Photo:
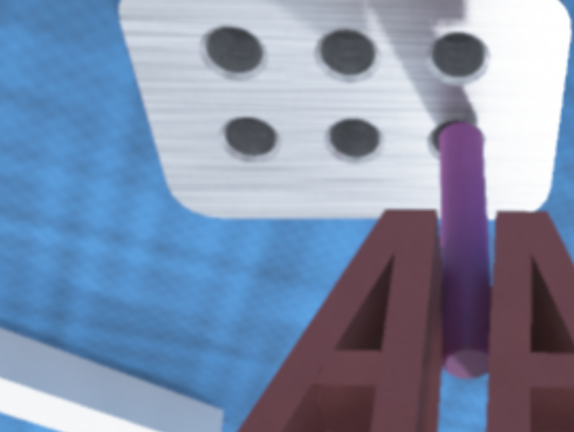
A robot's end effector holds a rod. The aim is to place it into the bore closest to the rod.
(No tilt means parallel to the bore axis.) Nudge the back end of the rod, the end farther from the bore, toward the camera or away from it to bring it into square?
Away from it
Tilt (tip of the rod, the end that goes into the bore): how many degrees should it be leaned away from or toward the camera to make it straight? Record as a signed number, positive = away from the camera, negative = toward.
-2°
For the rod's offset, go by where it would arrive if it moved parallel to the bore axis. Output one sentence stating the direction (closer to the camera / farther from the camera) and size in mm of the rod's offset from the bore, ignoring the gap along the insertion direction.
The rod is 1.9 mm closer to the camera.
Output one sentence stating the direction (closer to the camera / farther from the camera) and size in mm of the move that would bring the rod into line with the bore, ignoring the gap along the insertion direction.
Move it 1.9 mm farther from the camera.
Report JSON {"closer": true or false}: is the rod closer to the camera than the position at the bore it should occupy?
{"closer": true}
